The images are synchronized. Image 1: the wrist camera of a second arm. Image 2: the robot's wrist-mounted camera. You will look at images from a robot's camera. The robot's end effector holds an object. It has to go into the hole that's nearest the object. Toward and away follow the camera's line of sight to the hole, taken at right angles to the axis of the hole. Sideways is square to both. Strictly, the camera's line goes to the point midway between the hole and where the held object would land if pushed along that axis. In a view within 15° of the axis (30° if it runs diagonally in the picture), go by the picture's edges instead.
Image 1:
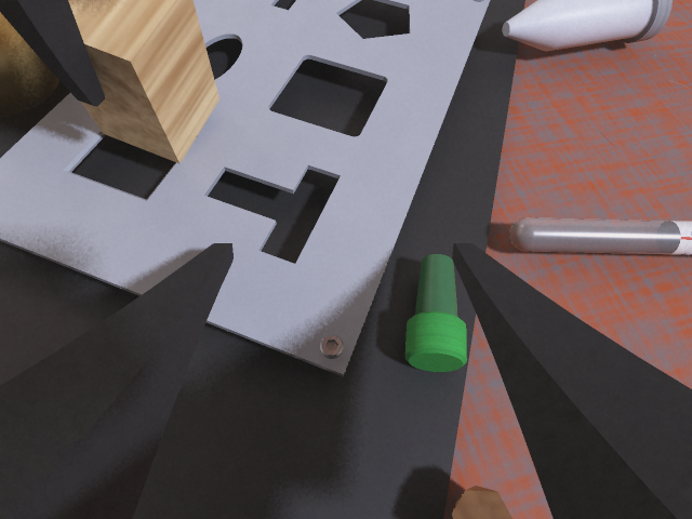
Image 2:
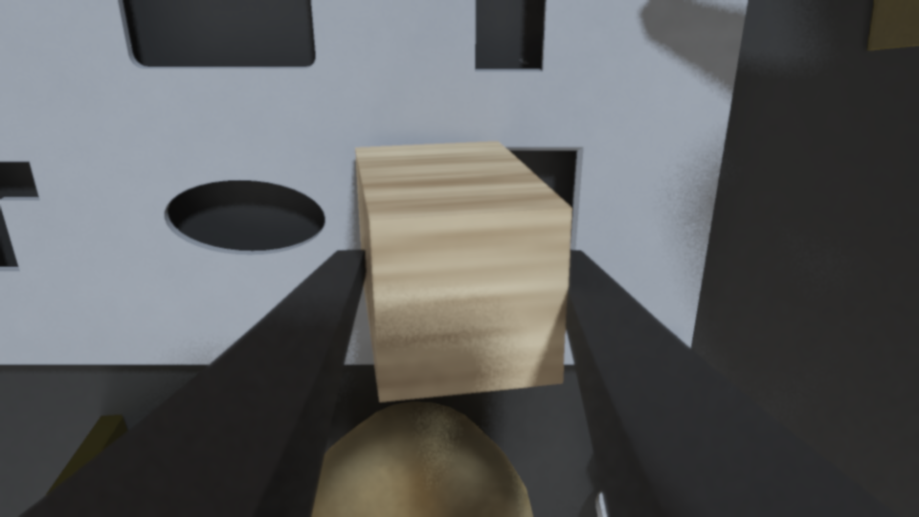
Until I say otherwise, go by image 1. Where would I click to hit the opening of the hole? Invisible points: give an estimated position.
[132, 152]
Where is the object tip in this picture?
[162, 116]
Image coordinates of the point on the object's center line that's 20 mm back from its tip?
[143, 75]
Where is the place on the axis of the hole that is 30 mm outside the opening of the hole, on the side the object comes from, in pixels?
[97, 76]
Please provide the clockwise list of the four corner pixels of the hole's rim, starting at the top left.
[121, 112], [193, 136], [145, 197], [67, 169]
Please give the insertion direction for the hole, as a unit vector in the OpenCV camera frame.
[-0.05, 0.53, 0.85]
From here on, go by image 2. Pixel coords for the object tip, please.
[429, 213]
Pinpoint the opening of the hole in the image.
[504, 218]
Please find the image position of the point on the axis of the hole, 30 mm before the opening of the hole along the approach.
[514, 285]
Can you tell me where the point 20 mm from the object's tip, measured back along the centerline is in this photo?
[444, 246]
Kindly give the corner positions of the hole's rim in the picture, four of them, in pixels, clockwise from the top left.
[434, 151], [578, 151], [568, 279], [436, 279]
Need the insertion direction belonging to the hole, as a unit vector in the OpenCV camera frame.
[0.00, -0.44, 0.90]
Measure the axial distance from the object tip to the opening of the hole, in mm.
3.8 mm
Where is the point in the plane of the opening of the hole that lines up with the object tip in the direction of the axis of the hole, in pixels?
[430, 206]
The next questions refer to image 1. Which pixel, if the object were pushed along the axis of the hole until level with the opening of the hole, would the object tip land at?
[165, 124]
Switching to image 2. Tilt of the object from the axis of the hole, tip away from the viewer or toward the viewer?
away
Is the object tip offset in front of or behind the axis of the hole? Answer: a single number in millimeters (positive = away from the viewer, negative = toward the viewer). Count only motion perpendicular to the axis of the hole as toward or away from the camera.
-3.2
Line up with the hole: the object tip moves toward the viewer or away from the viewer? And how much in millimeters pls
away, 3.2 mm
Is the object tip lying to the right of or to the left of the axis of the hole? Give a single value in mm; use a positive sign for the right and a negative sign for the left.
-15.5
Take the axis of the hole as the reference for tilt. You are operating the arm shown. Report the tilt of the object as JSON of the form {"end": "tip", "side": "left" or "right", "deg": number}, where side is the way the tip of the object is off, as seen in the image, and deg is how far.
{"end": "tip", "side": "left", "deg": 10}
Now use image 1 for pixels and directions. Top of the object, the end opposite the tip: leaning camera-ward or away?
Camera-ward
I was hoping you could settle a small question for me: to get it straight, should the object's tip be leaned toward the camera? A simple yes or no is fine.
Yes
